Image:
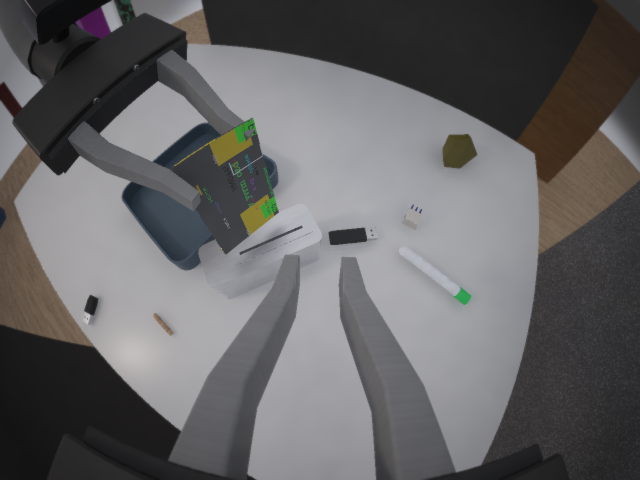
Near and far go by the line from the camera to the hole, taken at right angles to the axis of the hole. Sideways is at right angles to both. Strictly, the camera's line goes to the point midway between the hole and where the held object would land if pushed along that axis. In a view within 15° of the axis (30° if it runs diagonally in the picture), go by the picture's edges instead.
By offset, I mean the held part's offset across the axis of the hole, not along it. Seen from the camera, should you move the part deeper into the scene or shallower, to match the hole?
Shallower

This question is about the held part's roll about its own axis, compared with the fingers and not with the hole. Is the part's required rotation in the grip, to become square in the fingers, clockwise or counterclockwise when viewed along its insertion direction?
Counterclockwise

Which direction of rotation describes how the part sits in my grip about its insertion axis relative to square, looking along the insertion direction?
Clockwise

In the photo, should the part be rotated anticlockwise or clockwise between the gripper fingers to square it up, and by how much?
It should be rotated 16.3° anticlockwise between the fingers.

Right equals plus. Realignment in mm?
11.5 mm

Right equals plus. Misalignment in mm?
-11.5 mm

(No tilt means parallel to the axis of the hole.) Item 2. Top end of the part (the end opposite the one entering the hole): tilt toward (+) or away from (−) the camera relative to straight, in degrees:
-10.6°

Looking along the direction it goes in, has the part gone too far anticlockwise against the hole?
Yes

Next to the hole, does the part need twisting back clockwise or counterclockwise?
clockwise
